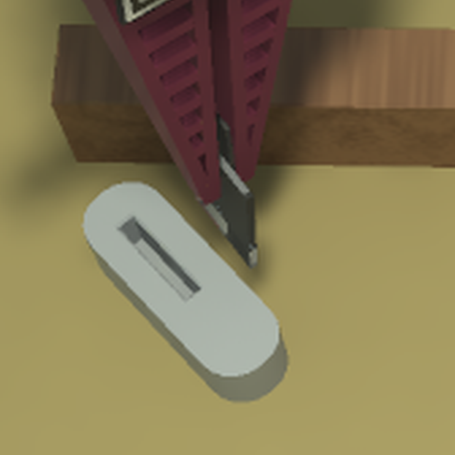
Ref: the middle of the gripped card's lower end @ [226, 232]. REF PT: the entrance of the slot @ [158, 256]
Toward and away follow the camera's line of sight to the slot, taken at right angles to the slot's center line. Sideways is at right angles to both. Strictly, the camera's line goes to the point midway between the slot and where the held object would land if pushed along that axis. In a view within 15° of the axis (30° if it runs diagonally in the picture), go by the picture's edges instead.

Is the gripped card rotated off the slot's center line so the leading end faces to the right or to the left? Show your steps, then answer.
Leading end at [226, 232]
30 mm back along its center line: [221, 165]
If it were straight, that would be at [206, 174]
The difference has a component of 17.1 px to the right
At about 4.32 px/mm, that's 17.1 / 4.32 = 4.0 mm
Its back end leans asin(4.0 / 30) = 8° that way, so its leading end points to the left
Answer: left
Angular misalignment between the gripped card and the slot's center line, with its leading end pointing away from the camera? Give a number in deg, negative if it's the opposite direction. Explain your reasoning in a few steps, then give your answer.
If it were straight, the gripped card would be seen about 28° from end-on
It's seen about 31° from end-on
Its back end leans 31 - 28 = 3° further from the camera, so its leading end points nearer to the camera
Answer: -3
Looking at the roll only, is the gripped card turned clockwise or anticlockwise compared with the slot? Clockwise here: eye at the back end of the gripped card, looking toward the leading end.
clockwise
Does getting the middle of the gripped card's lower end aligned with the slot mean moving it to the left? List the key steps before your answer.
Leading end at [226, 232], slot at [158, 256]
Gap along the axis ≈ 2.7 mm
Pushed straight in, it lands at [228, 237]
Its miss has a component of 71.9 px to the right
Scale that way ≈ 4.12 px/mm
Offset = 71.9 / 4.12 = 17.5 mm
Answer: yes
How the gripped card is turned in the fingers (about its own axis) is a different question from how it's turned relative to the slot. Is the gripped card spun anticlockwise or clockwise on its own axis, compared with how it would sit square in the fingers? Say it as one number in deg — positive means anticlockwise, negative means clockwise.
-2
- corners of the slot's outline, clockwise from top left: [118, 226], [132, 215], [200, 287], [185, 298]
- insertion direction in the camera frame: [0.01, 0.34, 0.94]
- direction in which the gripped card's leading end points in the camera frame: [-0.10, 0.42, 0.90]
